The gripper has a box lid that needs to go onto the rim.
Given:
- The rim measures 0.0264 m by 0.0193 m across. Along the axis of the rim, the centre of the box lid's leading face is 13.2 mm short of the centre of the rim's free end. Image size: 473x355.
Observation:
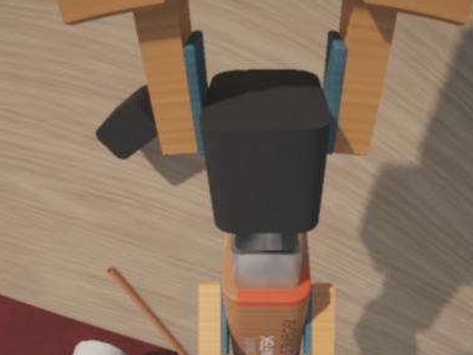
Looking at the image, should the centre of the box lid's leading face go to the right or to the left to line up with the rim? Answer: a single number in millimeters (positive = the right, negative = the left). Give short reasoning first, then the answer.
Leading end at (266, 190), rim at (266, 219)
Gap along the axis ≈ 13.2 mm
Pushed straight on, it lands at (266, 227)
Its miss has a component of 0.0 px to the left
Scale that way ≈ 3.61 px/mm
Offset = 0.0 / 3.61 = 0.0 mm
=> 0.0
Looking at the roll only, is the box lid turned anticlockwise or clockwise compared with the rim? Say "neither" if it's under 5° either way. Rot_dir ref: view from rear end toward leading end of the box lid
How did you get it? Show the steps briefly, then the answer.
Across its leading end, its midline runs from (217, 191) to (315, 191)
Matched to the rim, that would run from (217, 191) to (315, 191)
So it's rolled about 0°
=> neither
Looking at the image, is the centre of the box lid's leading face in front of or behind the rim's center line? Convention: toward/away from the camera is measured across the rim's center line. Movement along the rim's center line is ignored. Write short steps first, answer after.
Leading end at (266, 190), rim at (266, 219)
Gap along the axis ≈ 13.2 mm
Pushed straight on, it lands at (266, 227)
Its miss has a component of 7.9 px toward the viewer
Scale that way ≈ 2.51 px/mm
Offset = 7.9 / 2.51 = 3.1 mm
=> in front
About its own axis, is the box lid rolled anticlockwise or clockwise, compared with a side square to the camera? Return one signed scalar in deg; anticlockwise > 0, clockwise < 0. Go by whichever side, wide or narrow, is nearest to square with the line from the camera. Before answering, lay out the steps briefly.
Across its leading end, its midline runs from (217, 191) to (315, 191)
Square to the camera, that would run from (217, 192) to (315, 191)
So it's rolled about 0°
=> 0
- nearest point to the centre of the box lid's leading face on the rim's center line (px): (266, 183)
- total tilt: 1°
